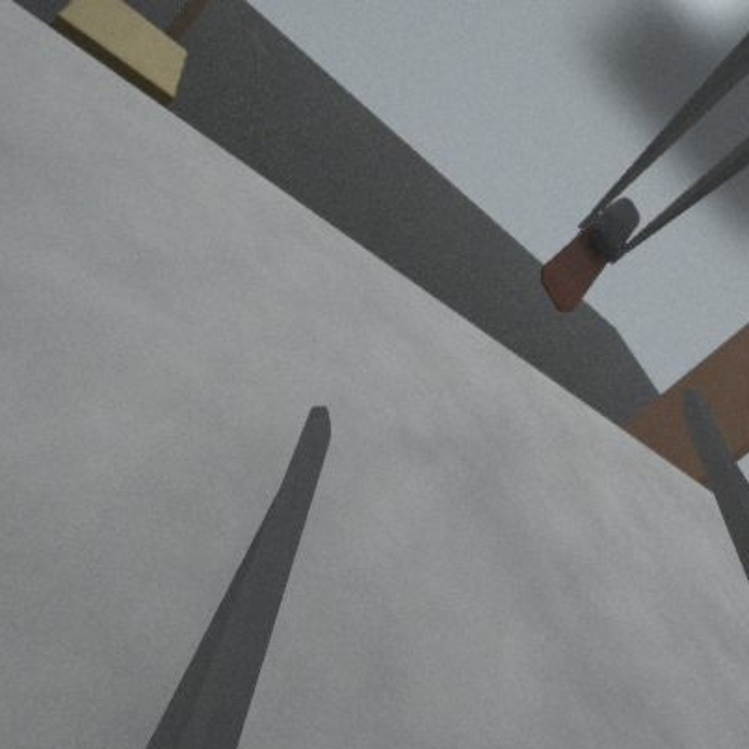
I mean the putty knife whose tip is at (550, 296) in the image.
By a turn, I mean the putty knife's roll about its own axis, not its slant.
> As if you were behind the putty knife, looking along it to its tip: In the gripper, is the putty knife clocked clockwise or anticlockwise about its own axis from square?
anticlockwise
